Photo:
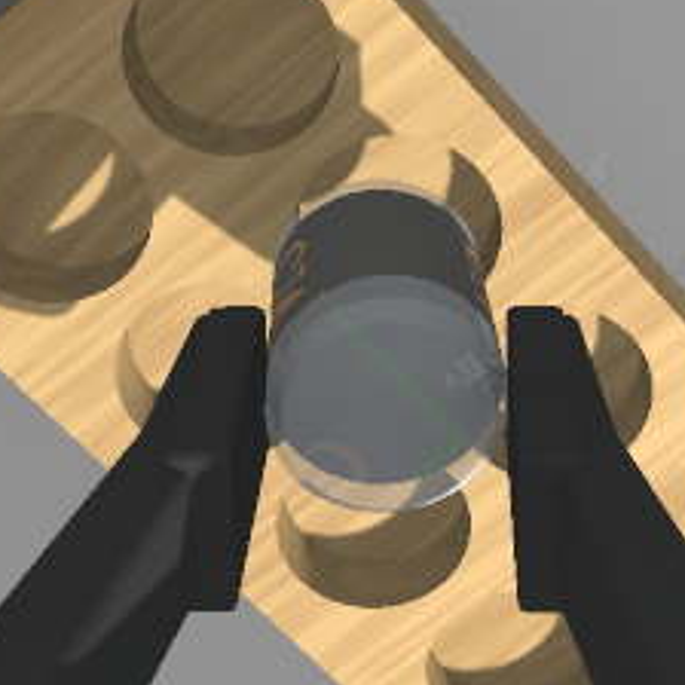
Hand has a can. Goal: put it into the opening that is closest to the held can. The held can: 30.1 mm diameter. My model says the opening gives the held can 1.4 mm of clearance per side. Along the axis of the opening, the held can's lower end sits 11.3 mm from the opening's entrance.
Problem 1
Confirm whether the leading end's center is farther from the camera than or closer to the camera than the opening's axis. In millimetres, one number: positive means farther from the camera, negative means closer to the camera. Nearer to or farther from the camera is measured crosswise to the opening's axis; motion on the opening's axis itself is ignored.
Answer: -0.4
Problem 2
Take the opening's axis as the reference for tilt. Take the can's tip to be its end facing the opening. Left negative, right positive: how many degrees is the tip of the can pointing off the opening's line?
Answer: -4°
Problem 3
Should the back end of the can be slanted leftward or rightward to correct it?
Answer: It should be slanted leftward.
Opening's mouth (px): [398, 231]
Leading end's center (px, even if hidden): [375, 265]
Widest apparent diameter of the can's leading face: 175 px
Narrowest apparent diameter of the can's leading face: 156 px
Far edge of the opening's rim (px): [395, 324]
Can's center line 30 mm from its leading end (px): [386, 386]
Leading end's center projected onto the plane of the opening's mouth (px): [377, 229]
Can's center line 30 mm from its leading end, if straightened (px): [371, 387]
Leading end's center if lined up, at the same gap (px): [397, 268]
